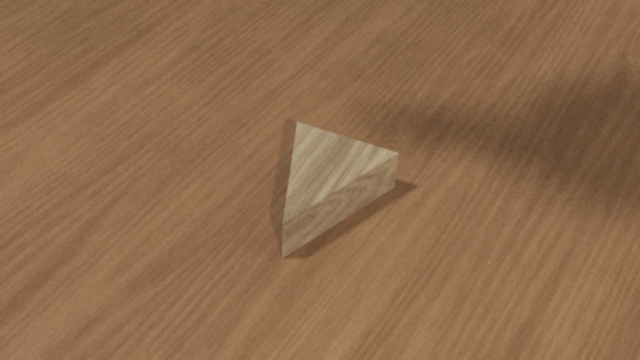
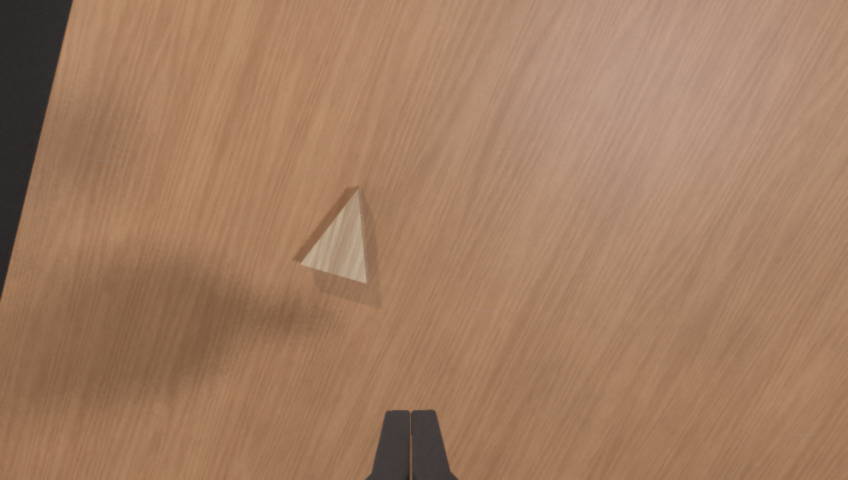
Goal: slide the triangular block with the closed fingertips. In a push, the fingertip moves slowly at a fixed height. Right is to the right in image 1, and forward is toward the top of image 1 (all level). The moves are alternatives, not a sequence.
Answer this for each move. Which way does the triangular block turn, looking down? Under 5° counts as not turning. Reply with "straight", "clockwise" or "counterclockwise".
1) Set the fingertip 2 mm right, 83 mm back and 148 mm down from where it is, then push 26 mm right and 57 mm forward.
straight
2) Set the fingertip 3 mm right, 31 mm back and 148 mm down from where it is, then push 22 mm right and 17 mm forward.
straight
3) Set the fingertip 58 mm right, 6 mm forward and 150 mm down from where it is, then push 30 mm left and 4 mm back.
counterclockwise
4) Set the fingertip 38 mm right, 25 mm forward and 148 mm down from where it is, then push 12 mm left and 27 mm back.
counterclockwise
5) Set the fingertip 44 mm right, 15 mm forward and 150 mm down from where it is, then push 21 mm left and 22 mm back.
counterclockwise
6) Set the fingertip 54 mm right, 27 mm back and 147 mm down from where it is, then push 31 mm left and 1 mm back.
clockwise
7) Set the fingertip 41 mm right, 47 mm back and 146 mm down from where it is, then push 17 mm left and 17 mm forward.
clockwise
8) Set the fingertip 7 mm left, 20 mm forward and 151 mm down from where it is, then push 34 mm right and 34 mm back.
straight
